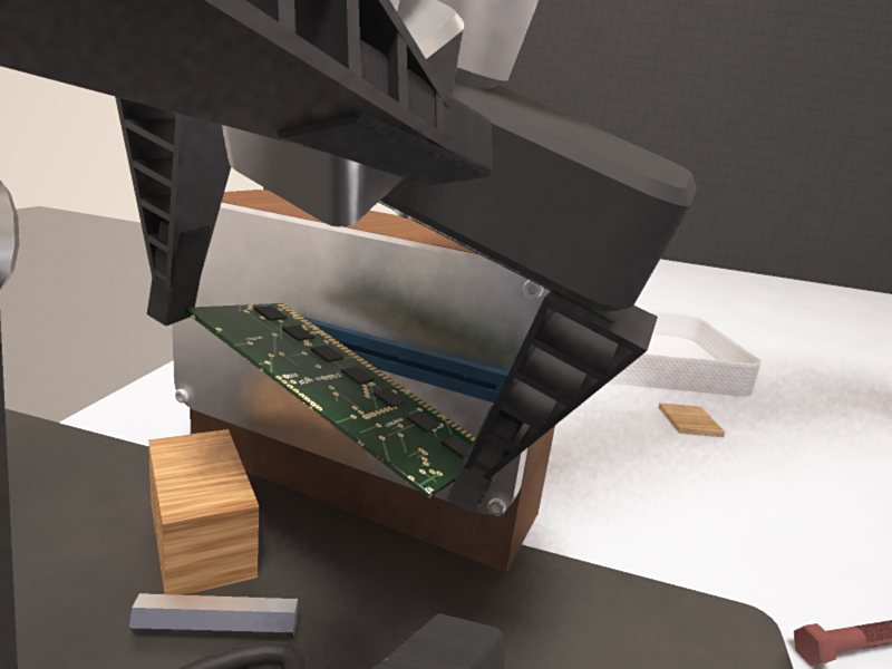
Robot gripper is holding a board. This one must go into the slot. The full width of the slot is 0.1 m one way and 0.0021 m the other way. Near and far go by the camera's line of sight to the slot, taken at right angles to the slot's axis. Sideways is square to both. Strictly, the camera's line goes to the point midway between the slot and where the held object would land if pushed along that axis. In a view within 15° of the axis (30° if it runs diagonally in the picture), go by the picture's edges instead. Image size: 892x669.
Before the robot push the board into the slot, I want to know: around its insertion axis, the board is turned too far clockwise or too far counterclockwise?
Too far clockwise
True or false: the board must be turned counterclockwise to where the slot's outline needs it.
True
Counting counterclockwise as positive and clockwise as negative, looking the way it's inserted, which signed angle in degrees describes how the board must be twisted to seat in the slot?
16°
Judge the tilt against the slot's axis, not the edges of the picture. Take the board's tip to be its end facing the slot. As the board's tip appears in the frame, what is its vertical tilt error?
Tip tilted down
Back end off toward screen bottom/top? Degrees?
Toward screen top, 10°
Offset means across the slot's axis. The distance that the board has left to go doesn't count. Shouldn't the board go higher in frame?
Yes
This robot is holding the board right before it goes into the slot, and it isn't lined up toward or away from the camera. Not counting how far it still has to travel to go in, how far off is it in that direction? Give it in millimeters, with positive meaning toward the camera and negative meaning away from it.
+8.9 mm
